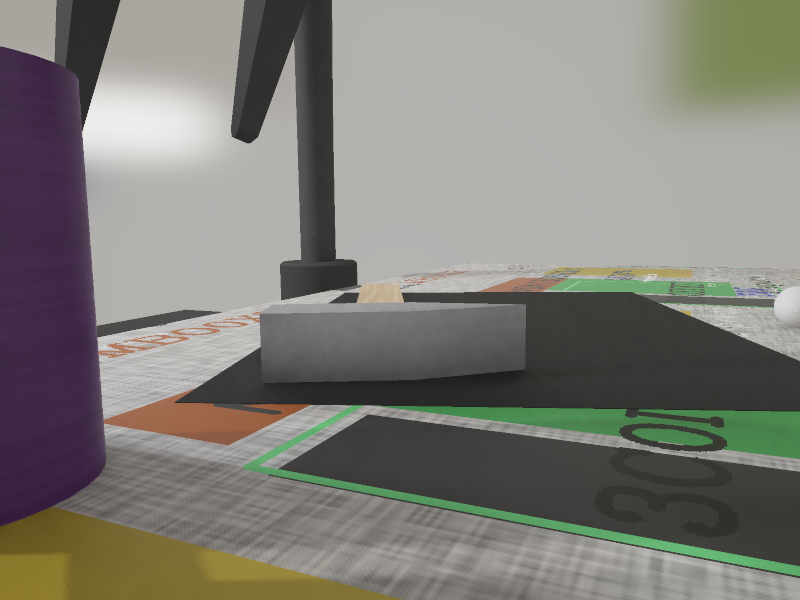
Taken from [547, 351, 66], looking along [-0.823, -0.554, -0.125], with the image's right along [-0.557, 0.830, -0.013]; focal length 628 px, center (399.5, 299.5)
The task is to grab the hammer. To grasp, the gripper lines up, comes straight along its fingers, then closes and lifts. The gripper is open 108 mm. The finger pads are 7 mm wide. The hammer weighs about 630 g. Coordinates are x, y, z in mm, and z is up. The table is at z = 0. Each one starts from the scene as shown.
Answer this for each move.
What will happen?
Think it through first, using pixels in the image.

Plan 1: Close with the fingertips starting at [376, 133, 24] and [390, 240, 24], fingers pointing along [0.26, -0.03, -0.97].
Open fingertips: [199, 322] and [385, 356]
Their height above the table: 24 mm
Way in: clear.
Between the pads: nothing. They close 7 mm to the side of it.
Answer: The fingers miss it, and close on air.

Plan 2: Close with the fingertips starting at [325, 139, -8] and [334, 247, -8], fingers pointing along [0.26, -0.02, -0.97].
Open fingertips: [294, 373] and [484, 412]
Their height above the table: -8 mm
Way in: a finger hits the table at [301, 355].
Answer: A finger hits the table on the way in.
